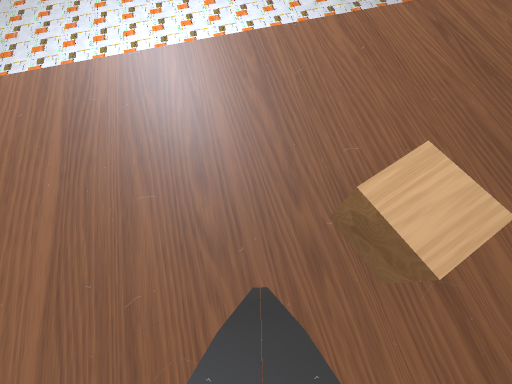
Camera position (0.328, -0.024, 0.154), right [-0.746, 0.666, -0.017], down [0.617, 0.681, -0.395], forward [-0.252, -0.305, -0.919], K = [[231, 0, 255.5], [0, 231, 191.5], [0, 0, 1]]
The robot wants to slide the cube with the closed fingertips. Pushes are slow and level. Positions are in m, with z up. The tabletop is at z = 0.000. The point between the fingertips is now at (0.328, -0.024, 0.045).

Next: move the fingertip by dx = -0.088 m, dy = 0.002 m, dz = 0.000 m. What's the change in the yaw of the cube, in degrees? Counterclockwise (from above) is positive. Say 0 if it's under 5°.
-31

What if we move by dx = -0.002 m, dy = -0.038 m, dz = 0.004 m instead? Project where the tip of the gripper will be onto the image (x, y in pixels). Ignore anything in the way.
(207, 221)

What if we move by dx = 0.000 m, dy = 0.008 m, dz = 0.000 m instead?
(273, 305)

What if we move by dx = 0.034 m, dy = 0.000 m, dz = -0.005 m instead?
(200, 349)

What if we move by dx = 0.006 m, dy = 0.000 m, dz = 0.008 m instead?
(249, 300)

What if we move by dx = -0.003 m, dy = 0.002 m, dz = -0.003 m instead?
(268, 288)

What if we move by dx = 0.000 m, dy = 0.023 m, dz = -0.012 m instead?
(294, 331)
